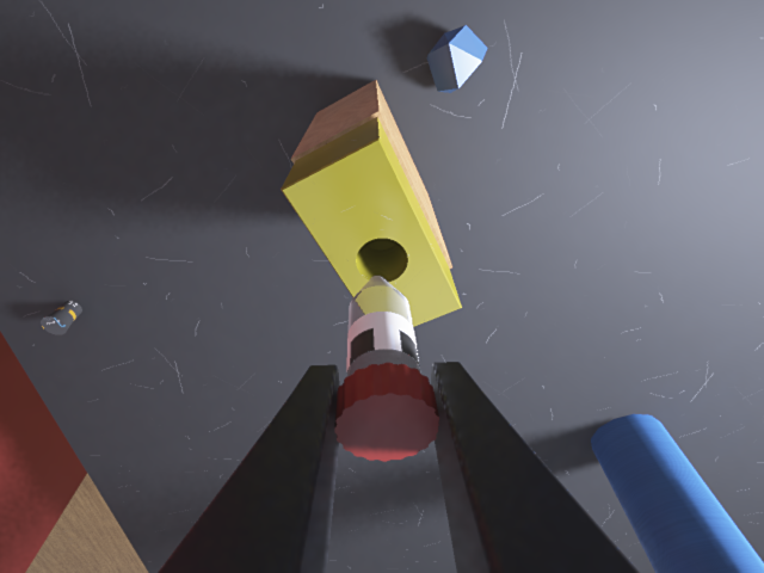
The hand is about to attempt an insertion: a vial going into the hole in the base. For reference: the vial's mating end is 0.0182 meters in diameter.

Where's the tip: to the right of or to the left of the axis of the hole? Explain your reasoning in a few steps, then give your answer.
Tip at (376, 281), hole at (382, 261)
Gap along the axis ≈ 11.6 mm
Pushed straight in, it lands at (376, 263)
Its miss has a component of 5.8 px to the left
Scale that way ≈ 2.78 px/mm
Offset = 5.8 / 2.78 = 2.1 mm
Answer: Left
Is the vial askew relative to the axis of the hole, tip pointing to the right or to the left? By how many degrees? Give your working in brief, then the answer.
Tip at (376, 281)
50 mm back along its center line: (385, 398)
If it were straight, that would be at (380, 398)
The difference has a component of 5.3 px to the right
At about 4.31 px/mm, that's 5.3 / 4.31 = 1.2 mm
Its rear end leans asin(1.2 / 50) = 1° that way, so its tip points to the left
Answer: Left, 1°
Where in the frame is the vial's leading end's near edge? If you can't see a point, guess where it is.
(376, 275)
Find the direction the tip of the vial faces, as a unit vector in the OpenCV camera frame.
[-0.05, -0.56, 0.83]
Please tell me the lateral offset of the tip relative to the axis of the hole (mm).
2.3 mm
